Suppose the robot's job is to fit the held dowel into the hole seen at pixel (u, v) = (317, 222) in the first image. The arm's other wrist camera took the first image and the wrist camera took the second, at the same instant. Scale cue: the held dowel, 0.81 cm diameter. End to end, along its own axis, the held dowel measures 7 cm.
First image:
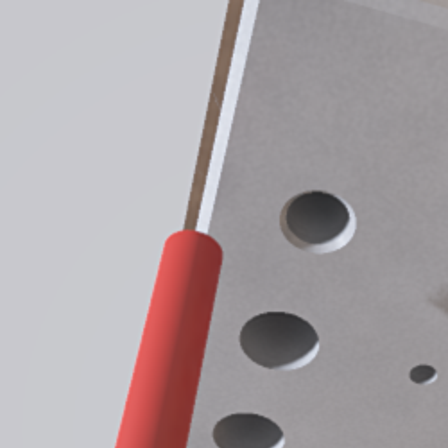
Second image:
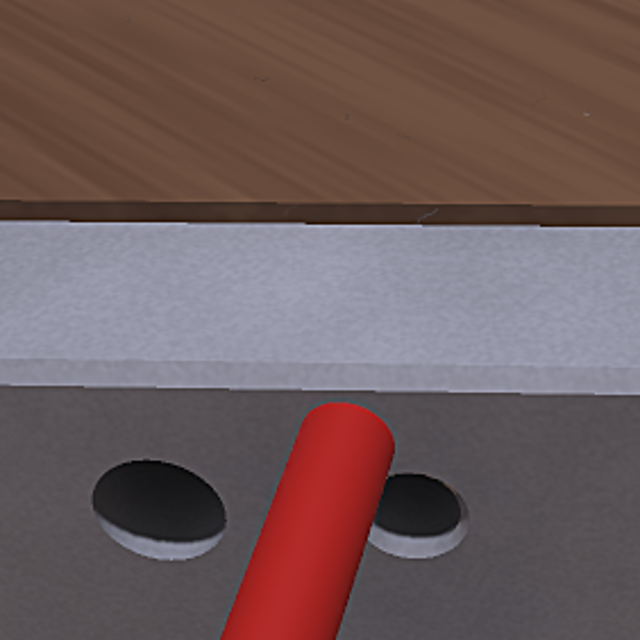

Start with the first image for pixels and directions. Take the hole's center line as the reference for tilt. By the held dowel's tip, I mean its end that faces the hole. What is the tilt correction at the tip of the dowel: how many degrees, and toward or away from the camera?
6° away from the camera

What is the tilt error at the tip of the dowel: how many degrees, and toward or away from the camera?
6° toward the camera

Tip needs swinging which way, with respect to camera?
Away from the camera.

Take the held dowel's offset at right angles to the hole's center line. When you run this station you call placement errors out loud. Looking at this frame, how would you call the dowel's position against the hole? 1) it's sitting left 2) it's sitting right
1

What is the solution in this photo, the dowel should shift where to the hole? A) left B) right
B

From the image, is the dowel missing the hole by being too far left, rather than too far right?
Yes
